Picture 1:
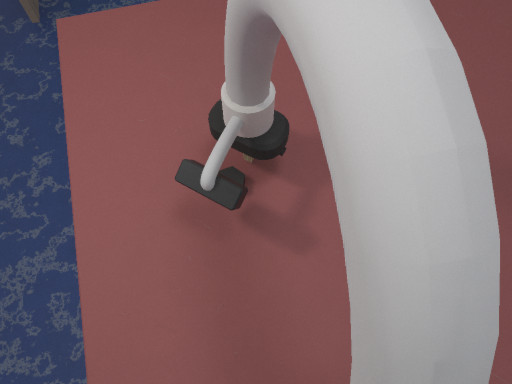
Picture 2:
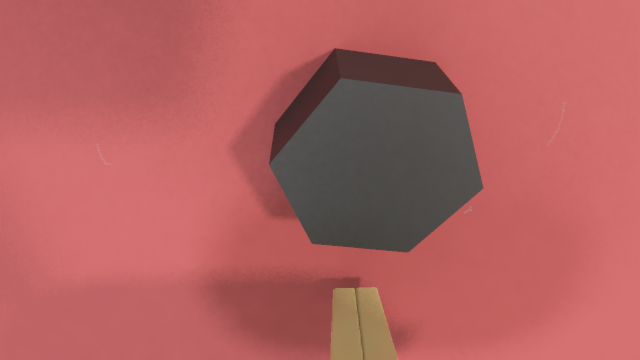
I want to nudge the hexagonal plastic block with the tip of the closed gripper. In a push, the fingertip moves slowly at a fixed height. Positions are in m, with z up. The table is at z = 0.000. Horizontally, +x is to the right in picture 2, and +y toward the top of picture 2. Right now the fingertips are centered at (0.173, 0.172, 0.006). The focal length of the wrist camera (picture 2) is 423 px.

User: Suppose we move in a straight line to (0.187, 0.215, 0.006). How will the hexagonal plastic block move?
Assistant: It slides, and turns counterclockwise by about 35° (seen from above).
